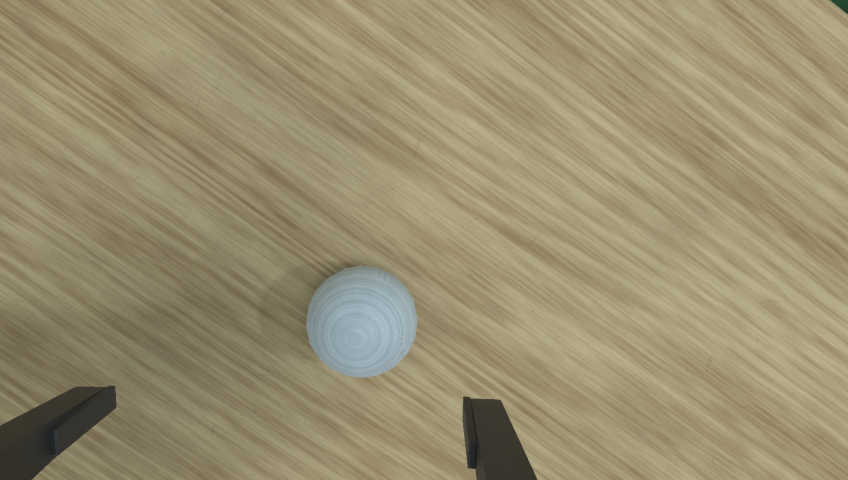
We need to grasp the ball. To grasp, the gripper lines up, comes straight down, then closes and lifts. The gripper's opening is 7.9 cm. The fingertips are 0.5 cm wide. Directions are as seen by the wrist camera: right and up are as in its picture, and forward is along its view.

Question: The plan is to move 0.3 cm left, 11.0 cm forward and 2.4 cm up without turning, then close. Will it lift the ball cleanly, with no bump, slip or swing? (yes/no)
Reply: no

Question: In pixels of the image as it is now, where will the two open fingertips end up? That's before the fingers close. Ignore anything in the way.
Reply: (247, 269) and (437, 274)

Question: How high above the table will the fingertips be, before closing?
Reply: 2.2 cm
